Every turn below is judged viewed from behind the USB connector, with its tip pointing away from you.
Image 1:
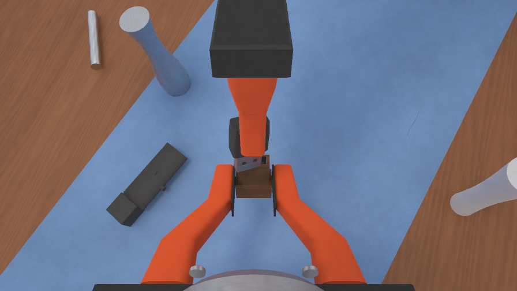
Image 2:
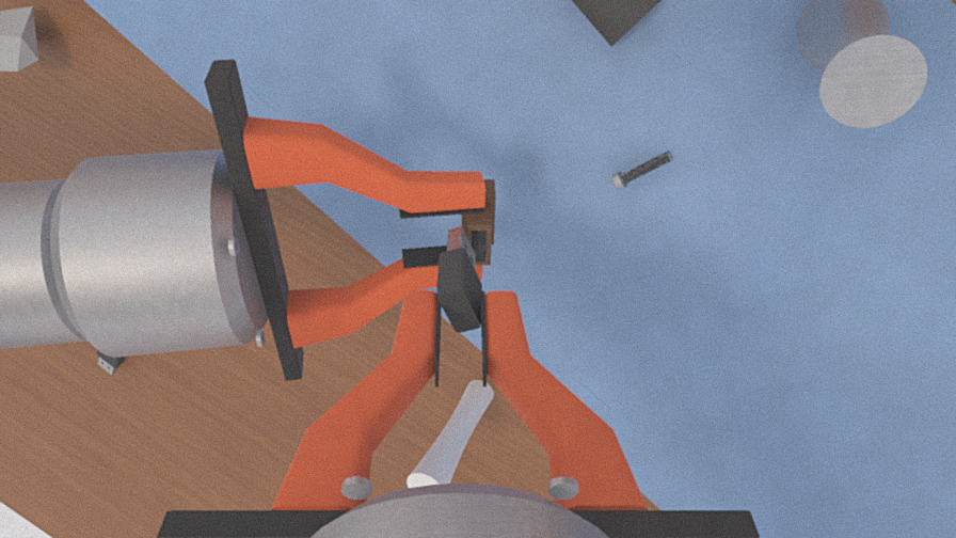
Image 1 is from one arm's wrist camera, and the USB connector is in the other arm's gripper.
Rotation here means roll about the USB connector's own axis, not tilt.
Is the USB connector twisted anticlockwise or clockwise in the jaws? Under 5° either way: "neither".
Anticlockwise
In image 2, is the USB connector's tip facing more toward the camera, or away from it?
Away
